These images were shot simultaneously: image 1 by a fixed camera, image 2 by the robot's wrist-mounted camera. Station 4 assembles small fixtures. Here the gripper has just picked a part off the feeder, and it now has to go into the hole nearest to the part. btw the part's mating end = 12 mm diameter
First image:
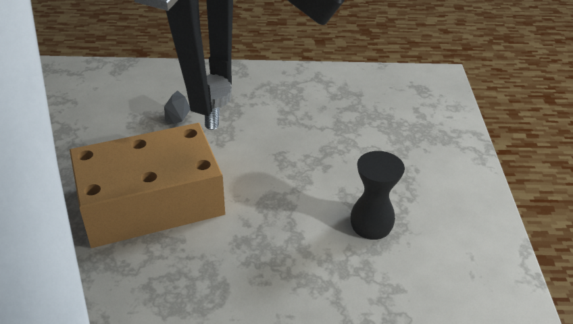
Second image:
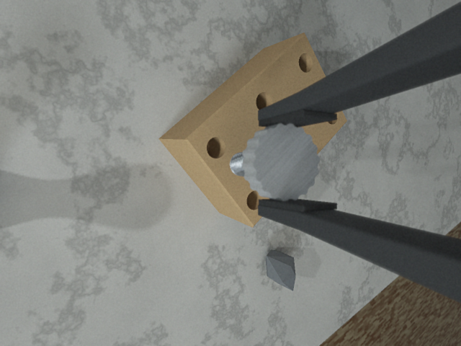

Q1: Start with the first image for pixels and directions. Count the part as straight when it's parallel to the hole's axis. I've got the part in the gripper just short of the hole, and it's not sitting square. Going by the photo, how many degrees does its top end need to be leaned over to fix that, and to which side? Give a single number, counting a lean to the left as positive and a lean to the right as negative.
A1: 4°
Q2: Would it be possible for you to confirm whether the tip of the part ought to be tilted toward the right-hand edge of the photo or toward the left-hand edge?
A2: It ought to be tilted toward the right-hand edge.
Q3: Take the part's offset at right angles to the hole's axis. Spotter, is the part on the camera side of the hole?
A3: No
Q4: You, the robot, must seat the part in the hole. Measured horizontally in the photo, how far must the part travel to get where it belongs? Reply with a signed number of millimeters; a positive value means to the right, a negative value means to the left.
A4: -10.1 mm
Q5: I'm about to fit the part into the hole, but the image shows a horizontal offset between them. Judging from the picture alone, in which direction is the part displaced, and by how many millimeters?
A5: Right, 10.1 mm.
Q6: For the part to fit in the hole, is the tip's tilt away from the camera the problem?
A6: Yes
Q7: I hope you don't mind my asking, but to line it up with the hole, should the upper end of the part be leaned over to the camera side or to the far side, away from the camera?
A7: Far side
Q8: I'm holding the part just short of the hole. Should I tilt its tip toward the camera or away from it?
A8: Toward the camera.
